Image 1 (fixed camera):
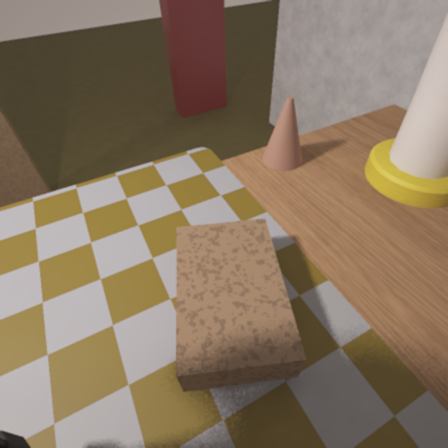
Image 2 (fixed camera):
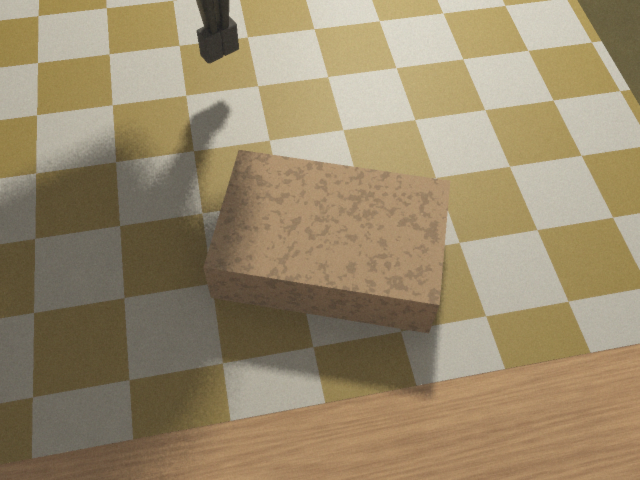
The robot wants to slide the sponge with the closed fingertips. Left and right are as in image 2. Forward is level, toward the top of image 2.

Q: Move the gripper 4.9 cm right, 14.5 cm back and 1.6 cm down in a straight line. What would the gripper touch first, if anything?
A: The sponge
